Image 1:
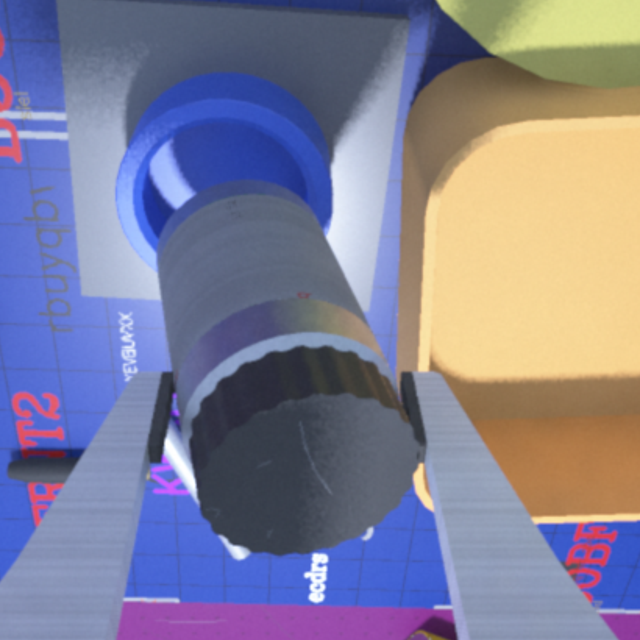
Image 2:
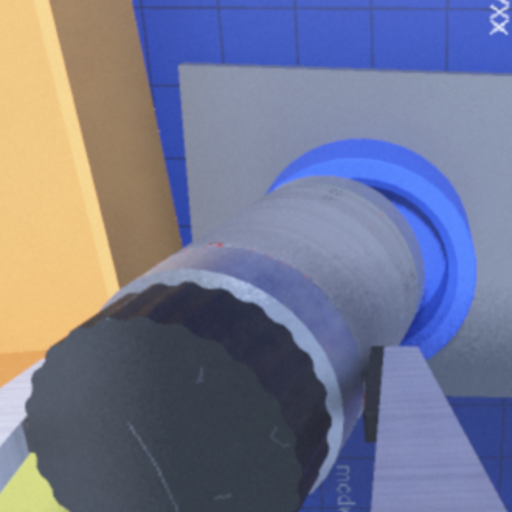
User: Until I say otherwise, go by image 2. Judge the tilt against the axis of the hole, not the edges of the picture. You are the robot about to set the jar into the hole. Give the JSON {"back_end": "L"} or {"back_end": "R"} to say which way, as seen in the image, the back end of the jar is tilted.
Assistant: {"back_end": "L"}
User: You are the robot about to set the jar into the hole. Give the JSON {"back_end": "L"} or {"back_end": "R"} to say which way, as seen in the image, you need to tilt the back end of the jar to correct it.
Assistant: {"back_end": "R"}
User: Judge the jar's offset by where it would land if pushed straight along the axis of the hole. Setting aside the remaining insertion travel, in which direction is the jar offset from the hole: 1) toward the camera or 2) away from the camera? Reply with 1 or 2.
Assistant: 1
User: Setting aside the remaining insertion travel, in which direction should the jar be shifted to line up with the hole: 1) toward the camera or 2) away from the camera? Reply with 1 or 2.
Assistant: 2
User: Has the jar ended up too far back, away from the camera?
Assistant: No
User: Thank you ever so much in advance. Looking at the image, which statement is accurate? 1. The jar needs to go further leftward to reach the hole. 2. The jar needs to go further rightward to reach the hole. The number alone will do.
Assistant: 2
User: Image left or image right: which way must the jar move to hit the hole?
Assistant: Image right
